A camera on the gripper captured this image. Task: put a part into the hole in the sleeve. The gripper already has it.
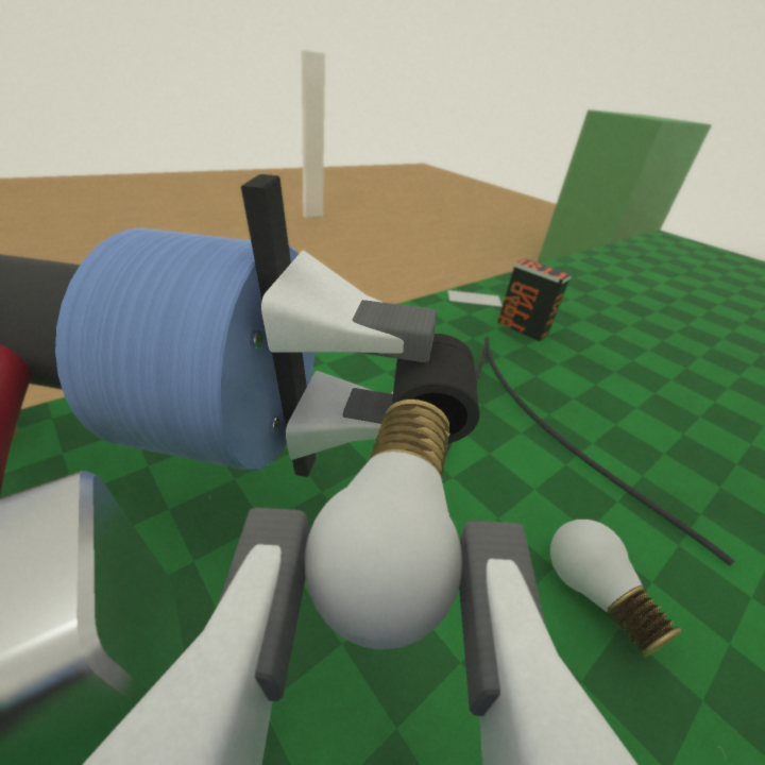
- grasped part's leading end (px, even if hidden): [416, 422]
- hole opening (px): [434, 416]
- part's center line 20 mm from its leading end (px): [400, 488]
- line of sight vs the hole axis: 45.4°
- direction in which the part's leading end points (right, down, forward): [0.24, -0.64, 0.73]
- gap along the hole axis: 11.6 mm
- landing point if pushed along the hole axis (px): [418, 391]
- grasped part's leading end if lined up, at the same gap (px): [434, 448]
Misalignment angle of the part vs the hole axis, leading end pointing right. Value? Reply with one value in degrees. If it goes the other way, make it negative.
8.1
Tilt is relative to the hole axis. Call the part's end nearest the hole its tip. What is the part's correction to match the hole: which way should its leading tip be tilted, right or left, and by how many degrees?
Left, 8.1 degrees
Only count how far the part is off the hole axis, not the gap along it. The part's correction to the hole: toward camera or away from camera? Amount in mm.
Away from camera, 9.4 mm.
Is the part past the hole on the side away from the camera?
No
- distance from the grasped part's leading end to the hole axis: 10.5 mm
